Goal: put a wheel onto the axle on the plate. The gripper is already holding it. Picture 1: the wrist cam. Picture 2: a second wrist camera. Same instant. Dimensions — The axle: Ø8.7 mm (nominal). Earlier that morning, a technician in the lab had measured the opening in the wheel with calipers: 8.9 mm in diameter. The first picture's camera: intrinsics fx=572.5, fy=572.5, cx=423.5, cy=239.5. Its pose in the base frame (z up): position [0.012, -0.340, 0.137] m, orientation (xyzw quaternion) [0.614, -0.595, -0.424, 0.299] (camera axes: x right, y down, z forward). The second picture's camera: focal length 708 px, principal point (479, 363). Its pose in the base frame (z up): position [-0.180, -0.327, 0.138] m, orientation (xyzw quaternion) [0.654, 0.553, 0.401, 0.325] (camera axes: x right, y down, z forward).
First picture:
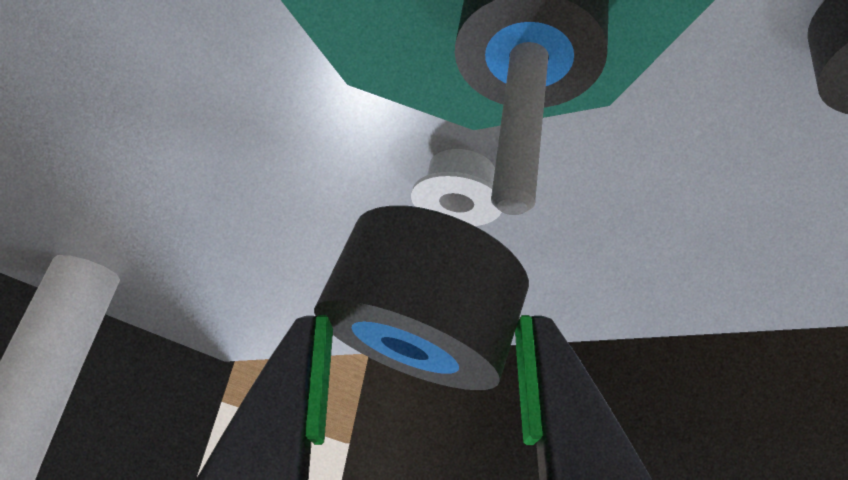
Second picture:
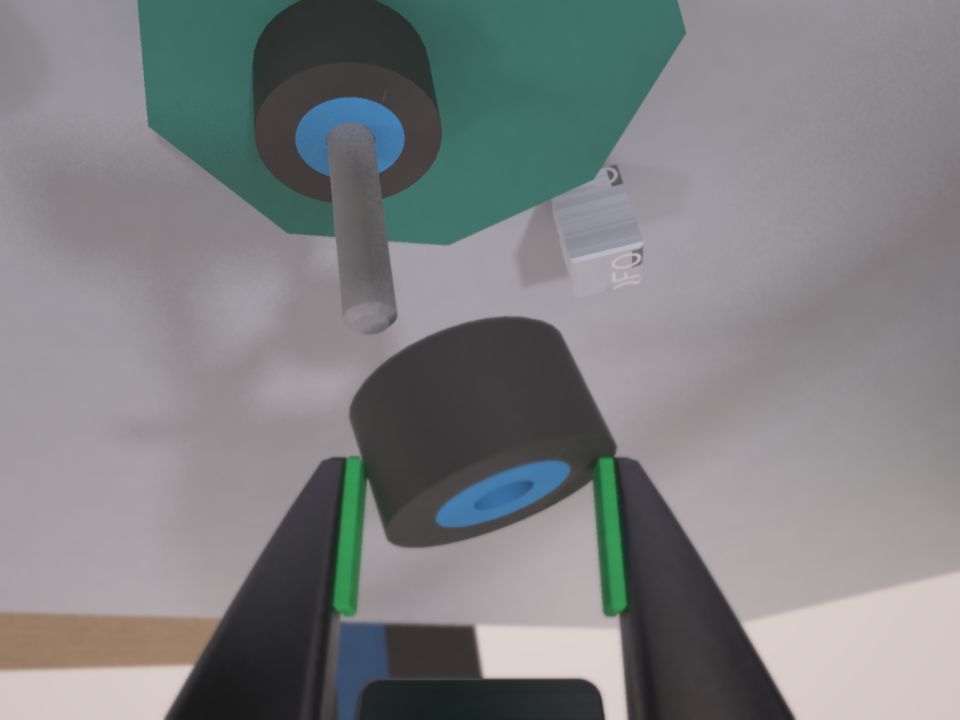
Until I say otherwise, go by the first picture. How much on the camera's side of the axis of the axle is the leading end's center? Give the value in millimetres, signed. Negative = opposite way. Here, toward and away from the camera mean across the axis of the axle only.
0

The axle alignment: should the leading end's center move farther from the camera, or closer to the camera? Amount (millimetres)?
0 mm

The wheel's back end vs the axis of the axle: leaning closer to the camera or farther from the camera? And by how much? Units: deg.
0°

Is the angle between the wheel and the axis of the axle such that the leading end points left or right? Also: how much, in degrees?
11° right

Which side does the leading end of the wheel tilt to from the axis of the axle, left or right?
right
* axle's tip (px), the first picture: (512, 207)
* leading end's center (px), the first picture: (441, 256)
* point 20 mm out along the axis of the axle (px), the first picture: (501, 301)
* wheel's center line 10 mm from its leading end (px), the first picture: (422, 303)
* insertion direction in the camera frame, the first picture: [0.17, -0.87, 0.46]
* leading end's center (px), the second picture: (458, 382)
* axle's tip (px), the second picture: (371, 324)
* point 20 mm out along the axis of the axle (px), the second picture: (384, 440)
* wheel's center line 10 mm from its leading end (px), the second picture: (481, 439)
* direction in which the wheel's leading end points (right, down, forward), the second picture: [-0.35, -0.82, 0.45]
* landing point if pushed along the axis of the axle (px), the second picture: (446, 312)
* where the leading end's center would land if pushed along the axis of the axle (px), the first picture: (450, 200)

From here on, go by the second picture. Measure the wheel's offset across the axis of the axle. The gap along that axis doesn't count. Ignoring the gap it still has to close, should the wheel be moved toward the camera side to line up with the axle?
No

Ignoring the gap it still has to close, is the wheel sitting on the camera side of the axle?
Yes
